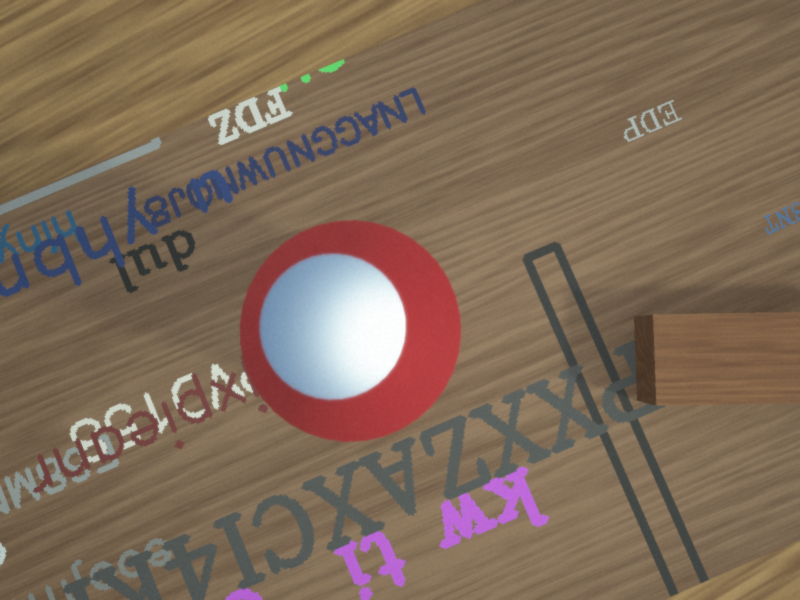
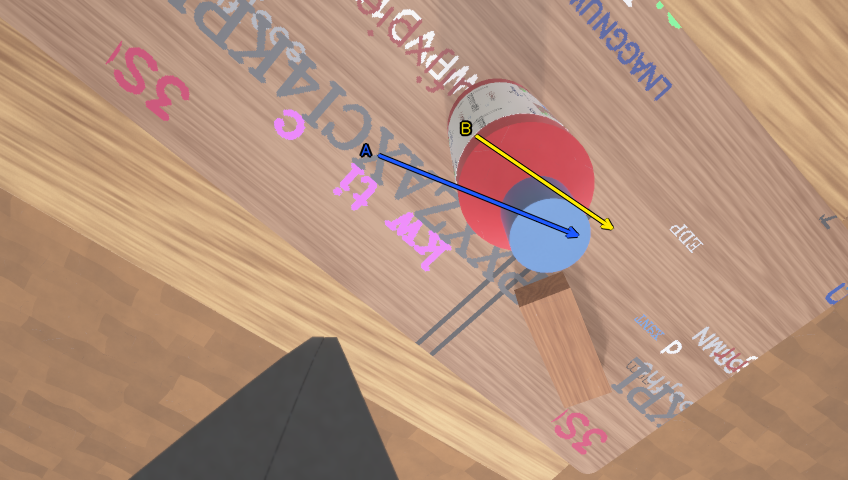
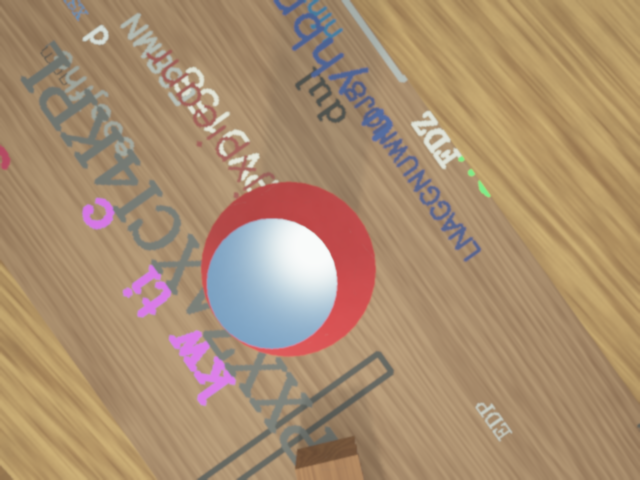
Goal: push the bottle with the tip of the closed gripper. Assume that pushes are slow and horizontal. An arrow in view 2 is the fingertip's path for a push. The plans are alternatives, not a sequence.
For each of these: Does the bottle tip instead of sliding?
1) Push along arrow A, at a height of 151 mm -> Yes
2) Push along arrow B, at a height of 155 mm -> Yes
